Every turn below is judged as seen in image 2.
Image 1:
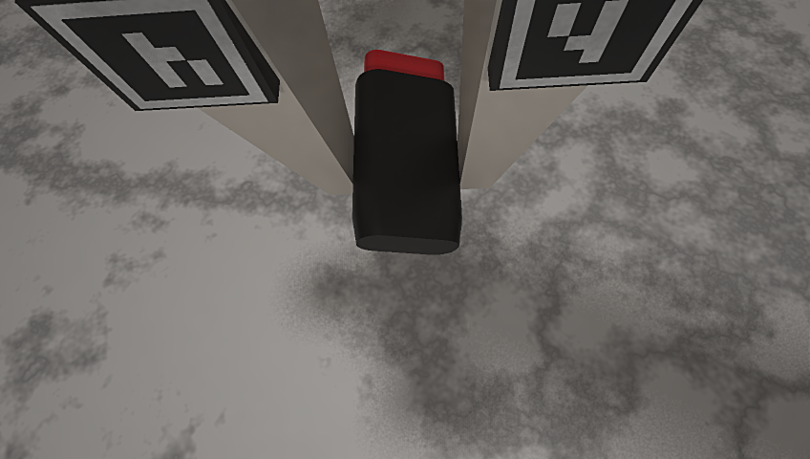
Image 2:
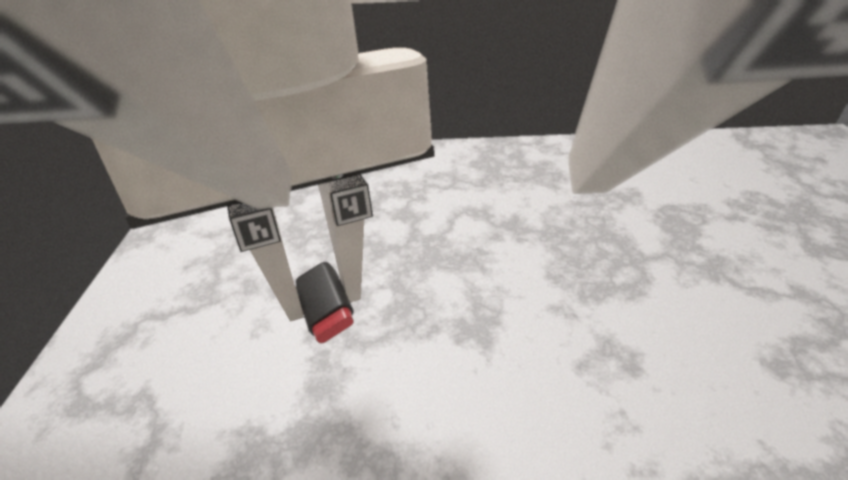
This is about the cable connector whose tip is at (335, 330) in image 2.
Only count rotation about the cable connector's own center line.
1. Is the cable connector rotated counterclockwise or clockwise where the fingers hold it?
Counterclockwise
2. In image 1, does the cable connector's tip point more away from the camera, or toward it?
Away
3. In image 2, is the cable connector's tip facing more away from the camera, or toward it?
Toward
